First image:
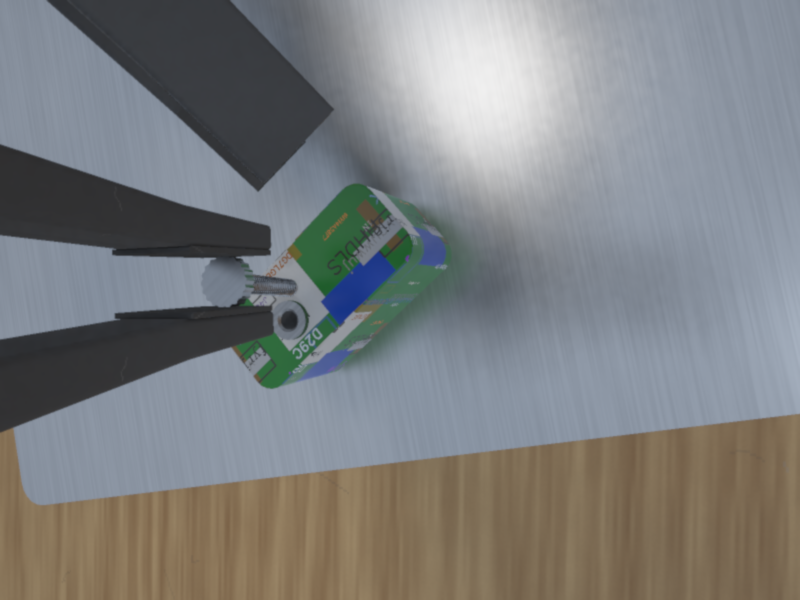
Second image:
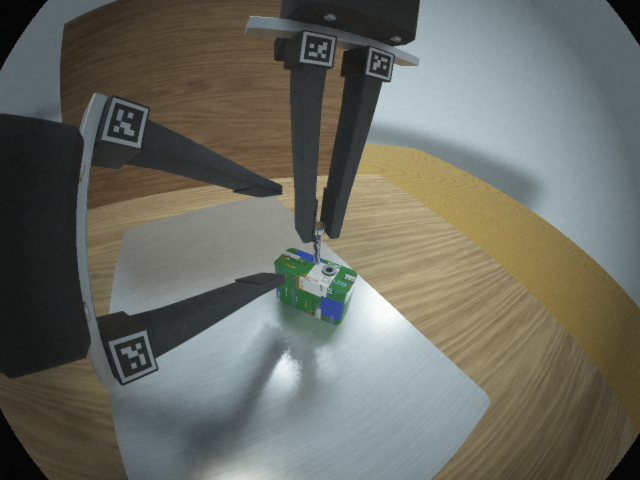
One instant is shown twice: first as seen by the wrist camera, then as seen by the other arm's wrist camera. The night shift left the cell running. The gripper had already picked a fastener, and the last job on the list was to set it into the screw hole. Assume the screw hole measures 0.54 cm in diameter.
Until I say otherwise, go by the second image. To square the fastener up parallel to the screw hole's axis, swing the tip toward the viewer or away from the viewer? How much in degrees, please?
0°

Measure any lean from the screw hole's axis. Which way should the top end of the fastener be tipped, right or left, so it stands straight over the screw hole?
It should be tipped right.

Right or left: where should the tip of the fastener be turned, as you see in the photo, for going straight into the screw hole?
left
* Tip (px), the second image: (316, 262)
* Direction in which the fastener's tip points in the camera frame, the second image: [-0.05, 0.82, 0.57]
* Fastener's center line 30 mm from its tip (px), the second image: (317, 227)
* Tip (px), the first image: (289, 288)
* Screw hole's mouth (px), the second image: (329, 269)
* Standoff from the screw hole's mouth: 6.0 mm
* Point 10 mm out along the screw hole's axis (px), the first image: (269, 322)
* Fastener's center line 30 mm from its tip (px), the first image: (226, 281)
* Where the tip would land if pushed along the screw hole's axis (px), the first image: (300, 288)
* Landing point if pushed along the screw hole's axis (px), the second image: (316, 268)
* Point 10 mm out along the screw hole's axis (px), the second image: (330, 259)
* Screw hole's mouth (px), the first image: (287, 320)

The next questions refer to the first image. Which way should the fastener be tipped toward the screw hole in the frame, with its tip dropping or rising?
rising

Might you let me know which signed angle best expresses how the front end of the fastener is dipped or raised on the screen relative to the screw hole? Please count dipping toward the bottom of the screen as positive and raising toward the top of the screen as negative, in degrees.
+3°

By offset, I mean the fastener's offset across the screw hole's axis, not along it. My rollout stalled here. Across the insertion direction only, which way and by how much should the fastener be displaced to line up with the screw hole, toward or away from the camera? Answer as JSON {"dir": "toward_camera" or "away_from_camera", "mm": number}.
{"dir": "away_from_camera", "mm": 4.5}

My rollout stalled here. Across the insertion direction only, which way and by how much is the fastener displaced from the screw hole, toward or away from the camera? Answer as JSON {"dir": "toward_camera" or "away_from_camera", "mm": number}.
{"dir": "toward_camera", "mm": 4.5}
